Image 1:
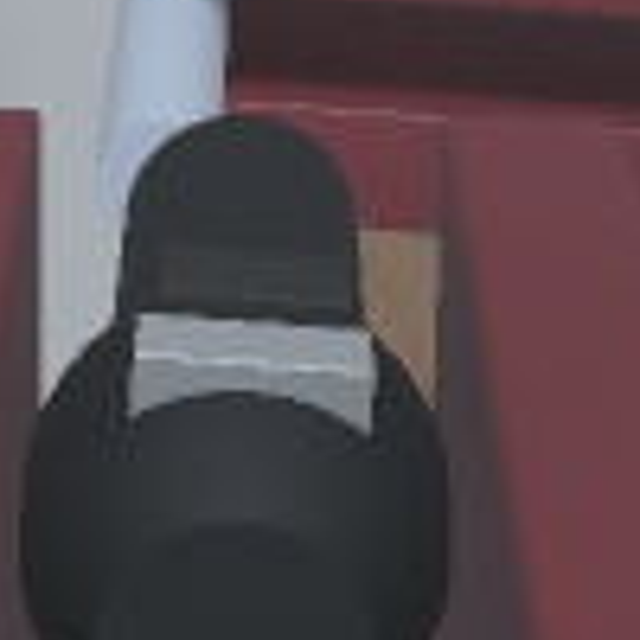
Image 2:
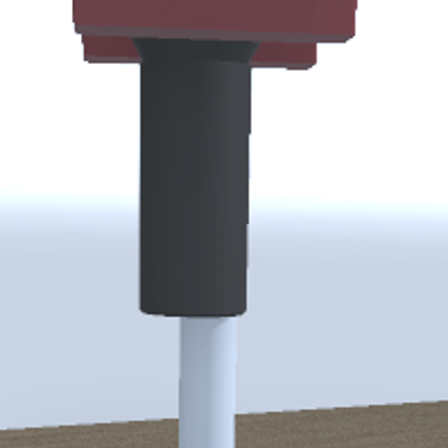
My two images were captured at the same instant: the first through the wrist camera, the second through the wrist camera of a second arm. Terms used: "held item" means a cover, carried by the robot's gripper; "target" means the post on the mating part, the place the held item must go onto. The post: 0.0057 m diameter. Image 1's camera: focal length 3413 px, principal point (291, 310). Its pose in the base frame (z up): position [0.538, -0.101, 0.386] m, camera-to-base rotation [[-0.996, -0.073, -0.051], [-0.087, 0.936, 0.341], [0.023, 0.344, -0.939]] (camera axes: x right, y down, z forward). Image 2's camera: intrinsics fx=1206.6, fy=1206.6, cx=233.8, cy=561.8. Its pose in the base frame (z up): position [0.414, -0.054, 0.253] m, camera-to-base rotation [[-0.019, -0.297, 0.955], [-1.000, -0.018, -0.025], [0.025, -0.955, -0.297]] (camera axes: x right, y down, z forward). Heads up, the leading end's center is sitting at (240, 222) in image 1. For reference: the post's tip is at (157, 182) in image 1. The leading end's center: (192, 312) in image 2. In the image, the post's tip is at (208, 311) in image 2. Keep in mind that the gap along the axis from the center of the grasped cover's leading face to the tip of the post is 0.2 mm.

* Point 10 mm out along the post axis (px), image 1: (151, 256)
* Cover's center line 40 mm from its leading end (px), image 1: (234, 603)
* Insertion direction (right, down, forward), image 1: [-0.01, -0.35, 0.94]
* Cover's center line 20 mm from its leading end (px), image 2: (195, 91)
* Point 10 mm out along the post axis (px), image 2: (210, 206)
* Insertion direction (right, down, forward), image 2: [-0.02, 0.96, 0.28]
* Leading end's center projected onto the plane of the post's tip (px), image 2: (192, 314)
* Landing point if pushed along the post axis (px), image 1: (240, 221)
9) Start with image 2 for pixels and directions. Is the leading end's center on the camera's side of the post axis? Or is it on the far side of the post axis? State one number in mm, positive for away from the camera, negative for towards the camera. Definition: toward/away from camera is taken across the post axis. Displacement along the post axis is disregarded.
-3.8
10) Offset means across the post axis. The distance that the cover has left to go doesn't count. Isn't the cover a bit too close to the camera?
Yes
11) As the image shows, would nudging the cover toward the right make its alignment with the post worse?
No
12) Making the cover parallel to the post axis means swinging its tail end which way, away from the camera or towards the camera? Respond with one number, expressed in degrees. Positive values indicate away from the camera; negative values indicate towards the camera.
0
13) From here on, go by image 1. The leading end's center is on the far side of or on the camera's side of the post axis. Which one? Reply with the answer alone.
Far side
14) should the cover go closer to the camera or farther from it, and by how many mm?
closer to the camera, 1.7 mm
